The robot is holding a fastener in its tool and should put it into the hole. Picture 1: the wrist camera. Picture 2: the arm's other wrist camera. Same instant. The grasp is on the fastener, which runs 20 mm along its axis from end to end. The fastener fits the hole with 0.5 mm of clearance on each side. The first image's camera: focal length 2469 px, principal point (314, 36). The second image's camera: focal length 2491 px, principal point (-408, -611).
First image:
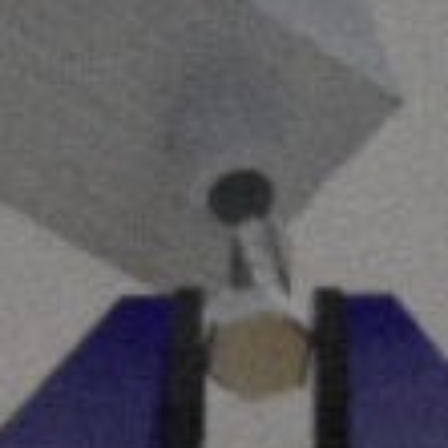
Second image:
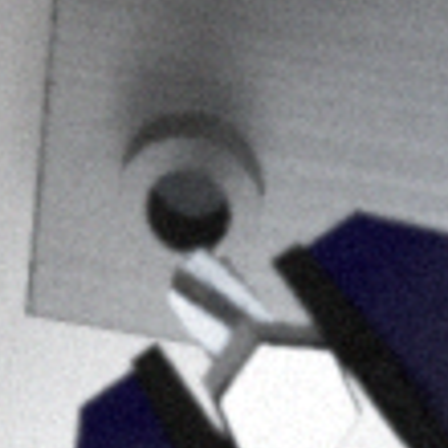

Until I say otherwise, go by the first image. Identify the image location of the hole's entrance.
(241, 197)
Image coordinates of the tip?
(261, 243)
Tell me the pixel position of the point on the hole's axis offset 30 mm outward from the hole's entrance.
(300, 426)
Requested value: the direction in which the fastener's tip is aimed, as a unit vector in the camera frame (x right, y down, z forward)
[-0.01, -0.33, 0.94]
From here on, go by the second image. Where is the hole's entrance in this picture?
(188, 212)
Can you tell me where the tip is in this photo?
(205, 285)
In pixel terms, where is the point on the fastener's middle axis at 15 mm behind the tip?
(266, 374)
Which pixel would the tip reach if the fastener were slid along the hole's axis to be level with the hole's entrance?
(208, 246)
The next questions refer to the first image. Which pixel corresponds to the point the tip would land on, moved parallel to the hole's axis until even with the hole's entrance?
(243, 171)
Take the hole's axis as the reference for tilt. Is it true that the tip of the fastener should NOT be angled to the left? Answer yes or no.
no
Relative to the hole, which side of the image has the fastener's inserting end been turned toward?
Right
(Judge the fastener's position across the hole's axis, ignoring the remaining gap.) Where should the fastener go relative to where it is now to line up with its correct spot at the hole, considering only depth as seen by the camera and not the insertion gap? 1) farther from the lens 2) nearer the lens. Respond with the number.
1
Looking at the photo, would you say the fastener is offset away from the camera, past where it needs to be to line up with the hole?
No
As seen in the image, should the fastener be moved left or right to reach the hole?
Left
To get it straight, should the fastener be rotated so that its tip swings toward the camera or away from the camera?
Toward the camera
